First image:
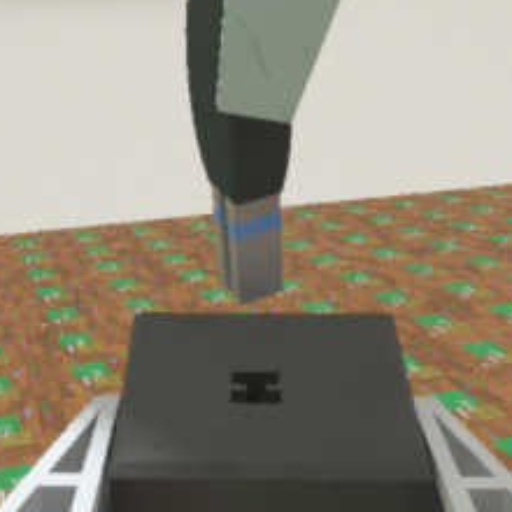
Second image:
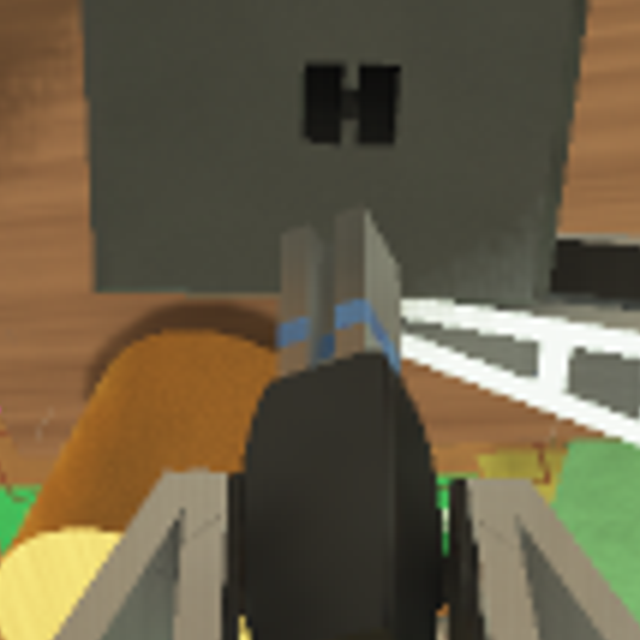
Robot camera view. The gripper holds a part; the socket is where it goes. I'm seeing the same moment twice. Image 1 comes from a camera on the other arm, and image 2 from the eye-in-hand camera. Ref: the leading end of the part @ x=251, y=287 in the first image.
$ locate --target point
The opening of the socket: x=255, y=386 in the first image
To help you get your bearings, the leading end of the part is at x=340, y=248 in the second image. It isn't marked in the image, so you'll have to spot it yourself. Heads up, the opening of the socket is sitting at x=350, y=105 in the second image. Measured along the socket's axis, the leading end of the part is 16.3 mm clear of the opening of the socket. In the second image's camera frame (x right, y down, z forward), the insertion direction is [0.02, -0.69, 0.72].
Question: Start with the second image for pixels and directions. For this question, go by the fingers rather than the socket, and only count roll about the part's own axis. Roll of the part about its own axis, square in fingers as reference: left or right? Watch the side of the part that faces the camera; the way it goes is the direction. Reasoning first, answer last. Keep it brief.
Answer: Across its tip, its midline runs from x=299, y=262 to x=381, y=234
Square in the fingers, that would run from x=295, y=247 to x=384, y=249
So it's rolled about 26° left
Final answer: left
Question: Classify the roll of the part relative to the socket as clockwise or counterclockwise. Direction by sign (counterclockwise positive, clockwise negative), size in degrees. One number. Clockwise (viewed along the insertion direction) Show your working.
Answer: Across its tip, its midline runs from x=299, y=262 to x=381, y=234
Matched to the socket, that would run from x=295, y=247 to x=384, y=249
So it's rolled about 26° counterclockwise
Final answer: 26
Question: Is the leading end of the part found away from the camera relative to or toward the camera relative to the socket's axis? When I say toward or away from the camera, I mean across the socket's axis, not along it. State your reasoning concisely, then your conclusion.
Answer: The second image: tip at x=340, y=248, socket at x=350, y=105
The first image: tip at x=251, y=287, socket at x=255, y=386
Let g be the gap along the axis, d the offset away from the second image's camera, and s the offset to the right in the second image
s ≈ -1.0 mm
In the second image it looks 9.8 mm out along the axis: 0.55 g + 0.83 d = 9.8
In the first image it looks 13.1 mm out along the axis: 0.77 g - 0.07 d - 0.64 s = 13.1
Solving: g = 16.3 mm, d = 1.0 mm
Final answer: away
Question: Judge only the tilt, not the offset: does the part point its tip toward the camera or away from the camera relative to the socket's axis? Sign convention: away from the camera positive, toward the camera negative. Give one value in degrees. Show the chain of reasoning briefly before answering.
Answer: Tip at x=340, y=248
30 mm back along its center line: x=340, y=579
If it were straight, that would be at x=346, y=554
The difference has a component of 26.0 px away from the camera
At about 11.66 px/mm, that's 26.0 / 11.66 = 2.2 mm
Its tail end leans asin(2.2 / 30) = 4° that way, so its tip points toward the camera
Final answer: -4
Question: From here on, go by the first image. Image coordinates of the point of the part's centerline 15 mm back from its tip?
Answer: x=244, y=181
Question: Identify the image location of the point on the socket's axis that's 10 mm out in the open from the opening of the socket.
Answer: x=257, y=330
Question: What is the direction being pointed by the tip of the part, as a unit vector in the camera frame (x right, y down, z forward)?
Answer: [0.09, 0.74, 0.66]
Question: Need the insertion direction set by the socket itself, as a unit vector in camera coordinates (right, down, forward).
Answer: [0.01, 0.74, 0.67]
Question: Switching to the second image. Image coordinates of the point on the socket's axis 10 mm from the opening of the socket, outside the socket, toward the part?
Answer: x=352, y=183
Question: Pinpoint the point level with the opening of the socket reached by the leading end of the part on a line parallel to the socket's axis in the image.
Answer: x=337, y=116
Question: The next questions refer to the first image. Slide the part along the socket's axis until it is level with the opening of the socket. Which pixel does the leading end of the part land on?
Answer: x=248, y=382
